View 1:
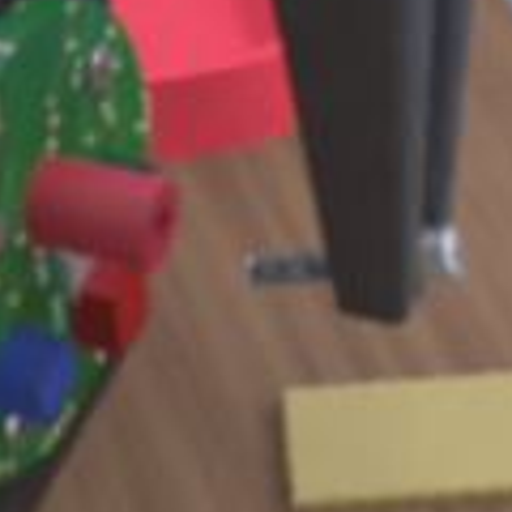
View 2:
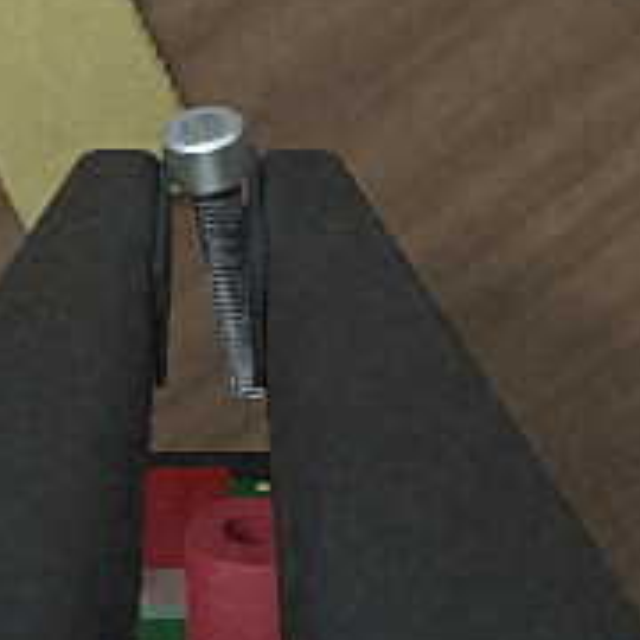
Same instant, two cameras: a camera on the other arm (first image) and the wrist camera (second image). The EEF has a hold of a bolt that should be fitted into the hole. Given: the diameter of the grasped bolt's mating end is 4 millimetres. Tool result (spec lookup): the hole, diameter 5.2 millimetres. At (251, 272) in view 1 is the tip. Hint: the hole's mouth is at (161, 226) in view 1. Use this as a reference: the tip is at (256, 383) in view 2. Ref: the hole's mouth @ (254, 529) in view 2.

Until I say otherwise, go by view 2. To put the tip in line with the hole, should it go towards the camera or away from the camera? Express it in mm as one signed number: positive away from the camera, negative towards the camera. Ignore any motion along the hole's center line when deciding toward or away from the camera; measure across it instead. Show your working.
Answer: View 2: tip at (256, 383), hole at (254, 529)
View 1: tip at (251, 272), hole at (161, 226)
Let g be the gap along the axis, d the offset away from view 2's camera, and s the offset to the right in view 2
s ≈ 0.0 mm
In view 2 it looks 12.1 mm out along the axis: 0.87 g + 0.5 d = 12.1
In view 1 it looks 2.9 mm across the axis (down is positive): 0.72 d + 0.69 s = 2.9
Solving: g = 11.6 mm, d = 4.0 mm
Final answer: -4.0

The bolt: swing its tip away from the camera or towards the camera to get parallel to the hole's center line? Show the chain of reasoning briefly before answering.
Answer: If it were straight, the bolt would be seen about 65° from end-on
It's seen about 50° from end-on
Its back end leans 65 - 50 = 15° towards the camera, so its tip points away from the camera
Final answer: Towards
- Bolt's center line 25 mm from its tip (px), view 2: (202, 126)
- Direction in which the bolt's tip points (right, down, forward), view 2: [0.18, 0.82, 0.55]
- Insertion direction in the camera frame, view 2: [0.00, 0.95, 0.32]
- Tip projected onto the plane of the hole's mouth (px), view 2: (254, 506)
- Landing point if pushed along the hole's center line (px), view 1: (163, 251)

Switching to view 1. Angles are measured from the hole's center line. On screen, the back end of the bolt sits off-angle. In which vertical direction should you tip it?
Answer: Down

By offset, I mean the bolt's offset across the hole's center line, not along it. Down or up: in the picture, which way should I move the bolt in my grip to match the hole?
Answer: up

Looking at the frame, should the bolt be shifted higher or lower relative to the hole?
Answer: Higher
